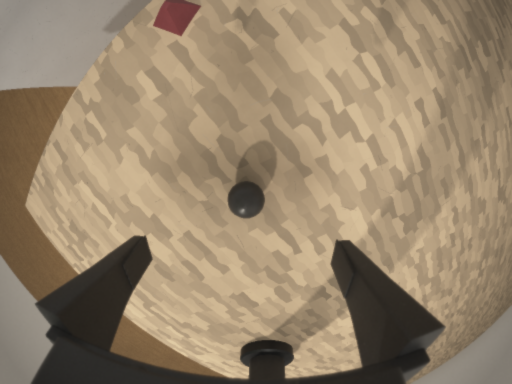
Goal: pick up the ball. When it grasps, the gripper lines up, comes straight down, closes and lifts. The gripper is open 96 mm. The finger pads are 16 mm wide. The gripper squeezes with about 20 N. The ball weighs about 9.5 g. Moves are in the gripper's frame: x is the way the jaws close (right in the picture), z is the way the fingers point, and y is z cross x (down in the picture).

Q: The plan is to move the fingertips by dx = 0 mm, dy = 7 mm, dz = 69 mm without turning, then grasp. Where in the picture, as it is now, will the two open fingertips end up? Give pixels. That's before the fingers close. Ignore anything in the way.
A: [187, 205] and [306, 207]

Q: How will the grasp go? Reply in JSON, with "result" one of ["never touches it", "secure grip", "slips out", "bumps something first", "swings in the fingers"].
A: {"result": "slips out"}
